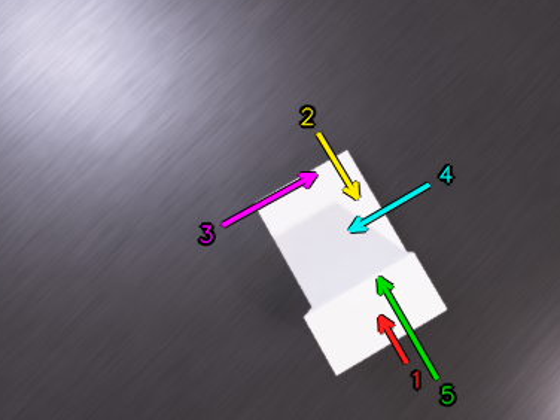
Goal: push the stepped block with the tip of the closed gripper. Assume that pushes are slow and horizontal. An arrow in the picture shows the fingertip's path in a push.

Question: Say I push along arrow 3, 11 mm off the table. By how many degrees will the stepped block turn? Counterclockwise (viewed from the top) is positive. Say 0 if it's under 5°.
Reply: -29
